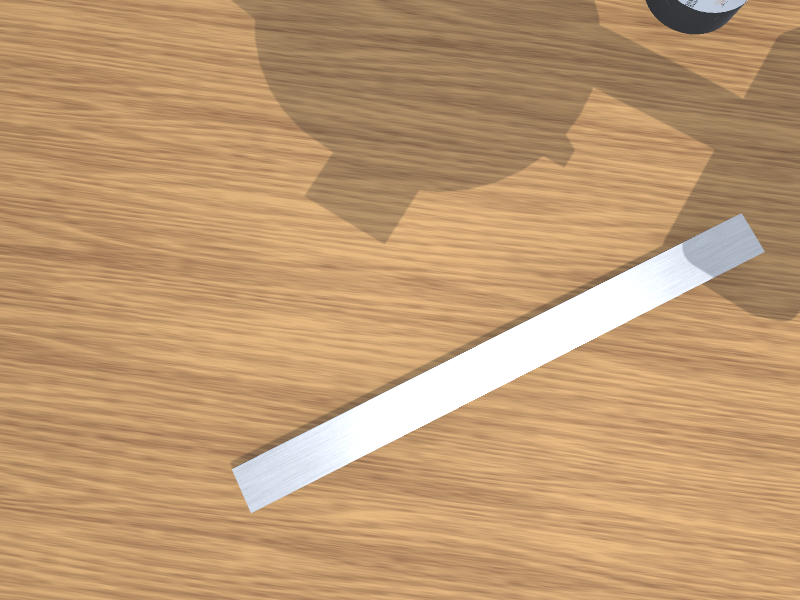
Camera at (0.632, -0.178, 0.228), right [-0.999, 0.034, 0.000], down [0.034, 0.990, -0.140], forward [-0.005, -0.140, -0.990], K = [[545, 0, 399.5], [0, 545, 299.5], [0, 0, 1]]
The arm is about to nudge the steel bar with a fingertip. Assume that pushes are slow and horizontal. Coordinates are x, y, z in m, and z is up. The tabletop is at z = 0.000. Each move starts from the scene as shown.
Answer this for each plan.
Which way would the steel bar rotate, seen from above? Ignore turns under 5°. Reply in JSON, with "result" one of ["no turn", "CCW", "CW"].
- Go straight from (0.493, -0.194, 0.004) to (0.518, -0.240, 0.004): {"result": "CCW"}
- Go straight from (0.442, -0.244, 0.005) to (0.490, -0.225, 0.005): {"result": "no turn"}
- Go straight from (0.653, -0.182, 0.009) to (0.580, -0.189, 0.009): {"result": "no turn"}
